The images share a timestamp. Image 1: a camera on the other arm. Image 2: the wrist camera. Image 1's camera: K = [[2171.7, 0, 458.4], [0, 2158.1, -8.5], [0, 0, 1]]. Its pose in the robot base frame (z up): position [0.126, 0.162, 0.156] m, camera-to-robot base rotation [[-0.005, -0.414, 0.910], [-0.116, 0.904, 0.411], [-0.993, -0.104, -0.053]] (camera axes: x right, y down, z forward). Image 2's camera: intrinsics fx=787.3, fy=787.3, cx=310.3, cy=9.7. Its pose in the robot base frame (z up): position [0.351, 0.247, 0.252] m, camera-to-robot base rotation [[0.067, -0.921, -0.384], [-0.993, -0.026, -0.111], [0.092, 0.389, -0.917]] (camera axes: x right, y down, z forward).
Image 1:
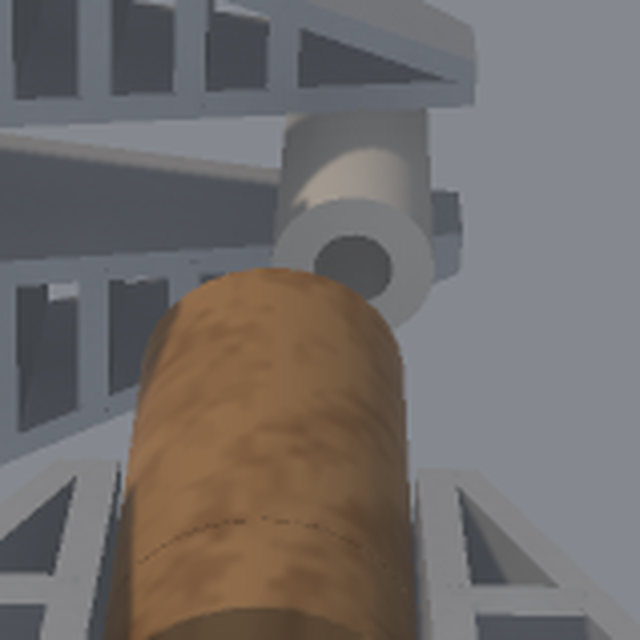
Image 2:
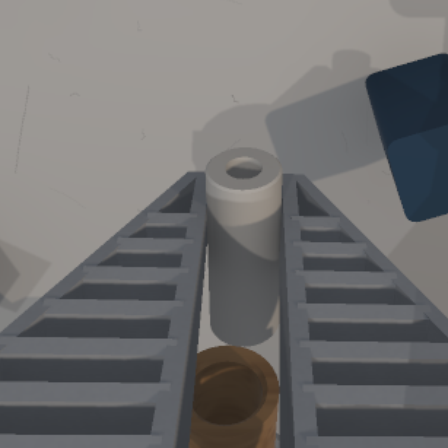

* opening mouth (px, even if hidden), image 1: [273, 379]
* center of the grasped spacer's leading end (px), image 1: [353, 269]
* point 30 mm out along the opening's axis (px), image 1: [283, 156]
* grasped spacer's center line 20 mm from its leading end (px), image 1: [356, 142]
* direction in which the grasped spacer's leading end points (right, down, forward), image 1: [0.03, 0.38, -0.92]
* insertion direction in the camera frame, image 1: [0.05, 0.42, -0.91]
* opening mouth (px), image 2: [226, 388]
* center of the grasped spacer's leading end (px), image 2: [244, 319]
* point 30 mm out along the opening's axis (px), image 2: [231, 244]
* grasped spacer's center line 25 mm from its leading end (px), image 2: [244, 193]
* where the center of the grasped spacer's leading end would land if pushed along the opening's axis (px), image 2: [242, 362]
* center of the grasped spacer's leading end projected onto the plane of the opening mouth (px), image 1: [354, 349]
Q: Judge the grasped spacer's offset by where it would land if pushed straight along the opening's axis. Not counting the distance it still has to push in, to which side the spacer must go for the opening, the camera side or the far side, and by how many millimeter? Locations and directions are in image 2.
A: To the camera side, 5.1 mm.
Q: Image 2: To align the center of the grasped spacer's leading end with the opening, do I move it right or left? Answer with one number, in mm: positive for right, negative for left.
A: -2.5
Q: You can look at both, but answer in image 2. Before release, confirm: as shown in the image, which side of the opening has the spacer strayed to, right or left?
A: Right
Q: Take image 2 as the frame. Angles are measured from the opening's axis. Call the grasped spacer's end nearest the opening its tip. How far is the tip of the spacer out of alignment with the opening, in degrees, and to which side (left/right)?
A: 2 degrees, right
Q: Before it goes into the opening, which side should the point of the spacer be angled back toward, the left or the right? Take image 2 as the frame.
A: It should be angled back toward the left.
